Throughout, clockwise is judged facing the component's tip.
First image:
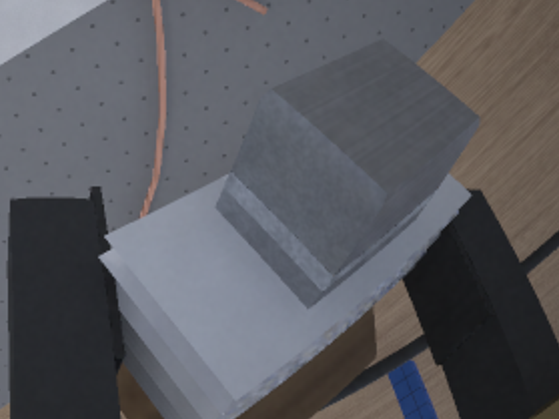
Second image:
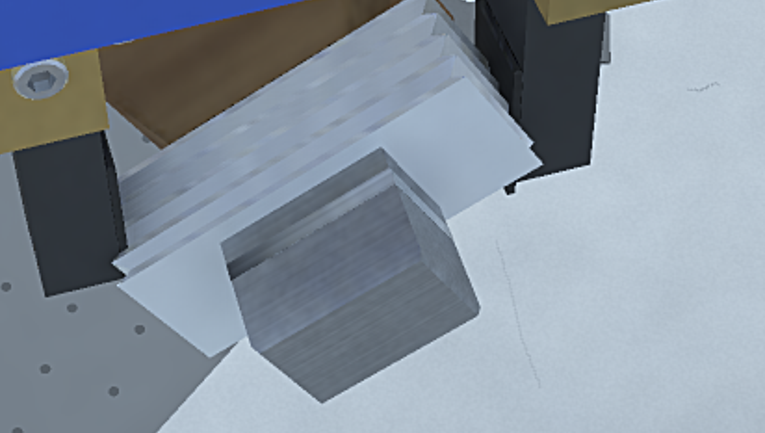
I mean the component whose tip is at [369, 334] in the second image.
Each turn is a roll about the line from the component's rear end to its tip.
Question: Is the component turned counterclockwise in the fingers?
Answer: Yes
